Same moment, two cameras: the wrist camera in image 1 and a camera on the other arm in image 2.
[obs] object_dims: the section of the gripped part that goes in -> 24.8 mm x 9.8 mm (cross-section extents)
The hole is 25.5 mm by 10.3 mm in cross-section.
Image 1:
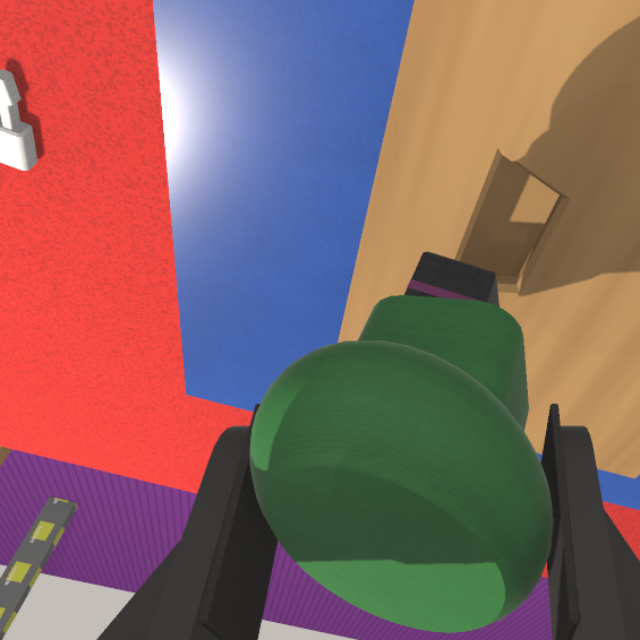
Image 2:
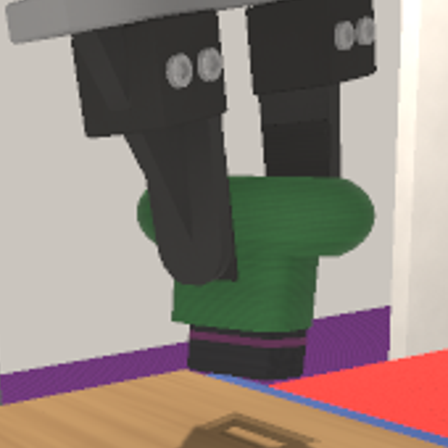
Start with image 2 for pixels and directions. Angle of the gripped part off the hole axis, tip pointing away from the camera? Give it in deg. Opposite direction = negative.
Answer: -4
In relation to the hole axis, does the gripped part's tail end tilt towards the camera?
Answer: No
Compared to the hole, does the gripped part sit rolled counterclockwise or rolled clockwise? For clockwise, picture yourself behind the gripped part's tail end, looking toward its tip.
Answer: Counterclockwise
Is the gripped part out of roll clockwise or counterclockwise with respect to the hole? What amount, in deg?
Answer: Counterclockwise, 24°
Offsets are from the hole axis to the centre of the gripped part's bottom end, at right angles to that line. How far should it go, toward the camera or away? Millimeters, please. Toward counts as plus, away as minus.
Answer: +7.3 mm
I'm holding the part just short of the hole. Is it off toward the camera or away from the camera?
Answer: It's off away from the camera.
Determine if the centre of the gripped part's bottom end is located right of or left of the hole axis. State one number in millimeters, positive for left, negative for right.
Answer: +2.8
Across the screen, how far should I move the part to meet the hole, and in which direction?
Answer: 2.8 mm to the right
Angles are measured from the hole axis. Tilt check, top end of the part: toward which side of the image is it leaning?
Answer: Right
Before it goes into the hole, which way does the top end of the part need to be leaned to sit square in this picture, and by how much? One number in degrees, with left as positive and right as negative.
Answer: 5°
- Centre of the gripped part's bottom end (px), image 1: (470, 315)
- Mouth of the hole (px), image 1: (505, 238)
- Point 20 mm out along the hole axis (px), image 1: (494, 336)
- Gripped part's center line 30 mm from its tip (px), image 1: (412, 492)
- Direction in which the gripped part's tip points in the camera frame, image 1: [0.22, -0.72, 0.66]
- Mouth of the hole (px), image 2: (251, 431)
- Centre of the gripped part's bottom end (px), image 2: (237, 372)
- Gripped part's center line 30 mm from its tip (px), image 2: (249, 224)
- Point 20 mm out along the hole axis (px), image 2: (250, 334)
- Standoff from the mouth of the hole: 10.5 mm
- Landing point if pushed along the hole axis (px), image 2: (237, 421)
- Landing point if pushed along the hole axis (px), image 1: (477, 268)
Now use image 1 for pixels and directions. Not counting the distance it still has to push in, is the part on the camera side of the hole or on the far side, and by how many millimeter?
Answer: On the far side, 6.9 mm.
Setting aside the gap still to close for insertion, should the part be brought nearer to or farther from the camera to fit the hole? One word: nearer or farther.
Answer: nearer
